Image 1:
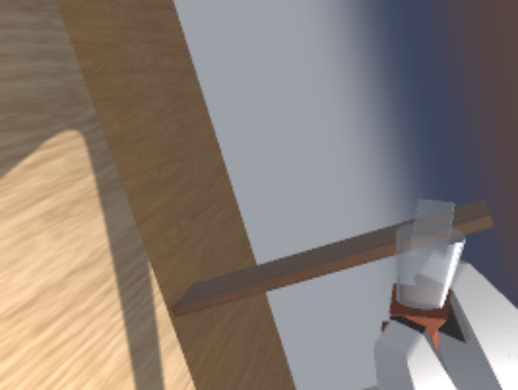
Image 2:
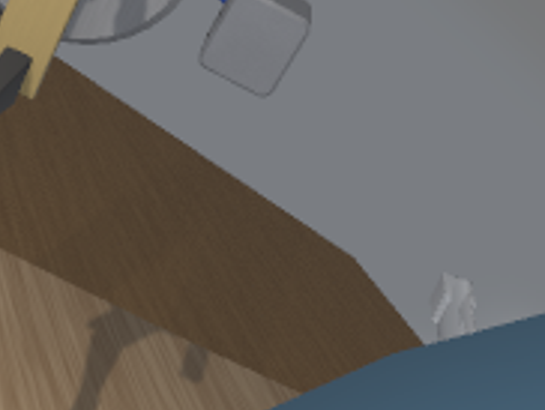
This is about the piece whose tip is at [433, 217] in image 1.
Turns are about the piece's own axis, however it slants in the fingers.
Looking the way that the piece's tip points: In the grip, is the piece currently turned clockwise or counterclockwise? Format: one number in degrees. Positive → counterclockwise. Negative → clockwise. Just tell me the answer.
-23

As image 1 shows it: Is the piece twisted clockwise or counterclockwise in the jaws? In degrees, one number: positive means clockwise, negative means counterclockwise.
-23

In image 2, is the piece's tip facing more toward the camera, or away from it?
away
